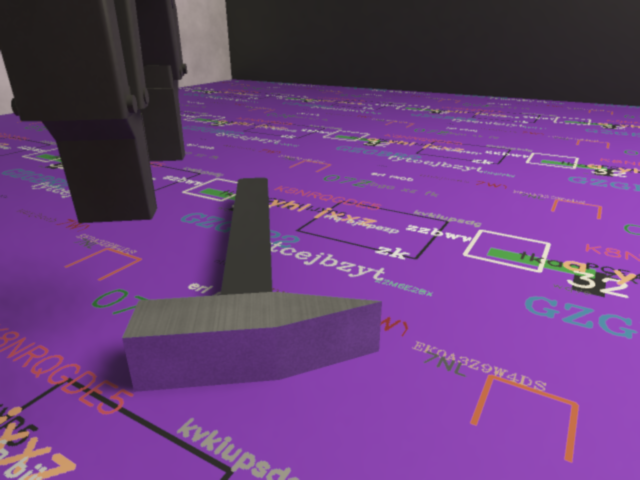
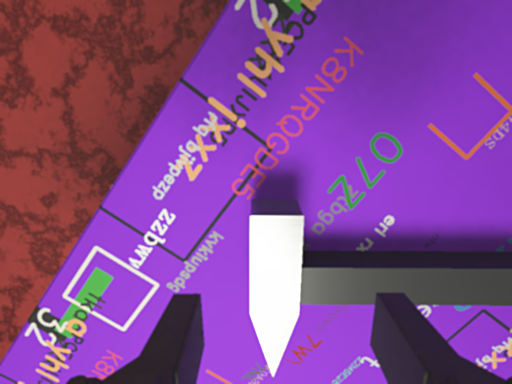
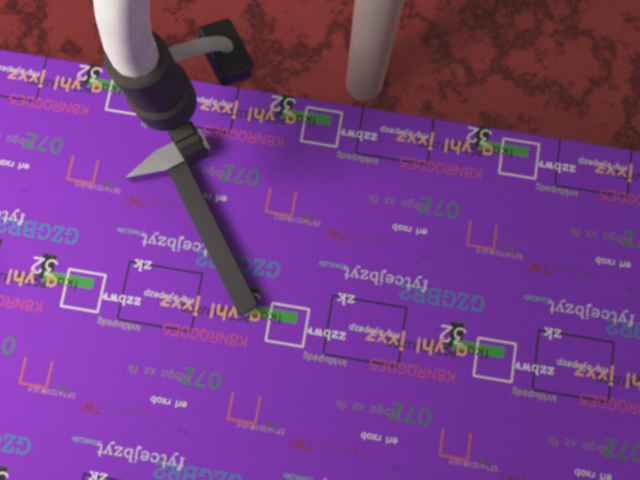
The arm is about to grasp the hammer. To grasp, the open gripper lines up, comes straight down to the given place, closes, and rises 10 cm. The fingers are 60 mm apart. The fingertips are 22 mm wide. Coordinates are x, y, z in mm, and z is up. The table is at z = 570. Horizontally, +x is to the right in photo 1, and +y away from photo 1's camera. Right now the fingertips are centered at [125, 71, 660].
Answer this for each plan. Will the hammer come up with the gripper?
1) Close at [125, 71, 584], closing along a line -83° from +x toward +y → Yes.
